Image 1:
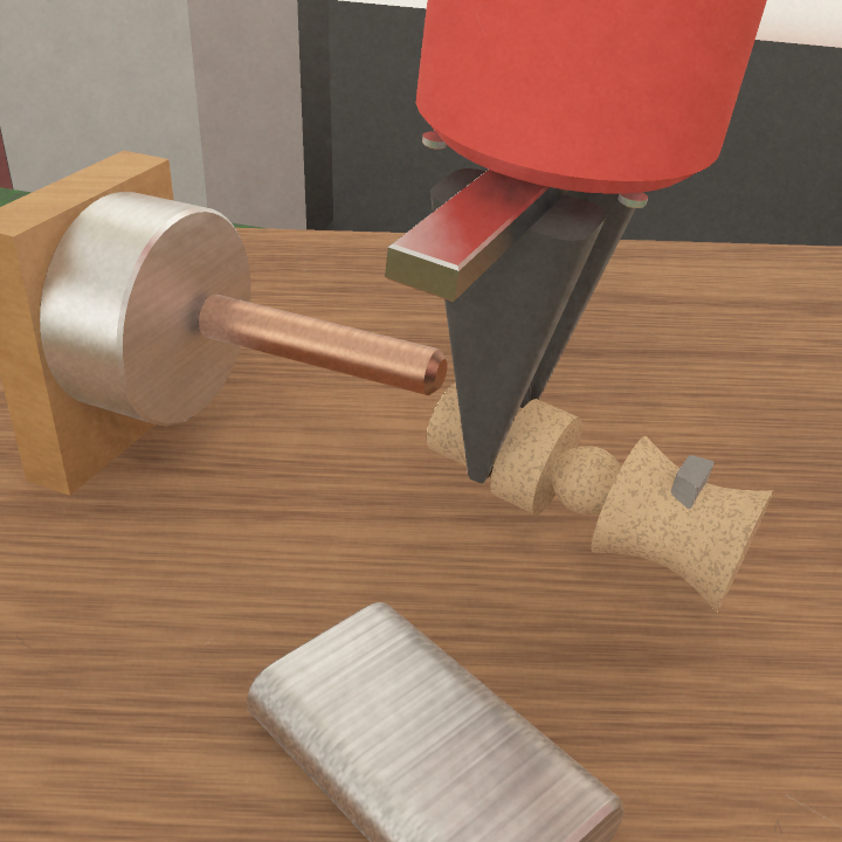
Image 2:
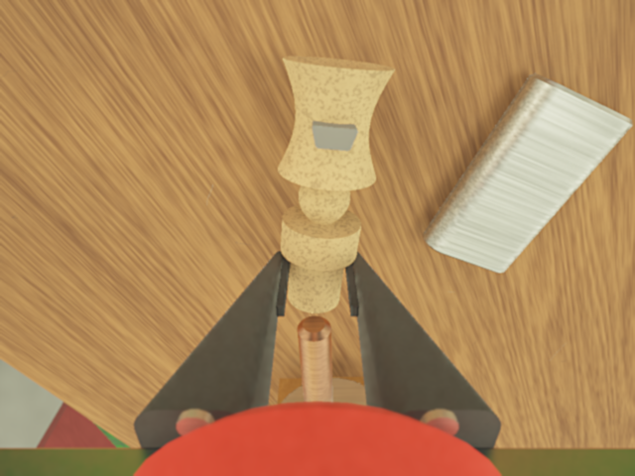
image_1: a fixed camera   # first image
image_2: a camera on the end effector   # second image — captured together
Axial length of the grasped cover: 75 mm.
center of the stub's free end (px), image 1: (441, 374)
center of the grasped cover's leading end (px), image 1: (445, 415)
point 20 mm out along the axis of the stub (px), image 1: (521, 394)
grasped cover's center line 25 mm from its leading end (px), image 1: (537, 457)
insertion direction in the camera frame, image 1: [-0.91, -0.25, 0.32]
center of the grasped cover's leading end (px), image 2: (313, 297)
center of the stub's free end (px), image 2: (313, 324)
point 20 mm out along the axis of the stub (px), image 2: (311, 277)
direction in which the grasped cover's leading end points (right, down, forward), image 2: [-0.09, 0.87, 0.48]
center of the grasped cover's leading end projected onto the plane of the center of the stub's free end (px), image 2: (313, 300)
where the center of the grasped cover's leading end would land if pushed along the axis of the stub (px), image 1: (439, 413)
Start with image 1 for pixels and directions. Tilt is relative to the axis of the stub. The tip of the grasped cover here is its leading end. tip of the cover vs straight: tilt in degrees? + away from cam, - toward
+3°
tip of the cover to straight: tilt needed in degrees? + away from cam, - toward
-3°
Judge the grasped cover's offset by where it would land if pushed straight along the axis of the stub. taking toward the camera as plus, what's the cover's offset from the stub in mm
-6 mm
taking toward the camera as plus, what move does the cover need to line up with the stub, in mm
+6 mm
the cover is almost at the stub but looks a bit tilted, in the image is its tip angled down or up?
its tip is angled up.
